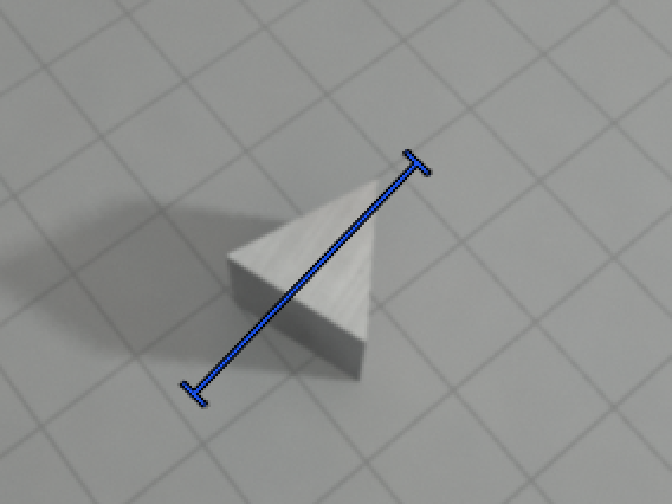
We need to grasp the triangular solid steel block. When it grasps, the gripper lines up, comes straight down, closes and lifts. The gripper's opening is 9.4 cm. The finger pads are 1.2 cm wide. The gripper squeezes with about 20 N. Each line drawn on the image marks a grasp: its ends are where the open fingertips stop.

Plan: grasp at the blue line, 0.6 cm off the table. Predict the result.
It's held firmly, and lifts cleanly.
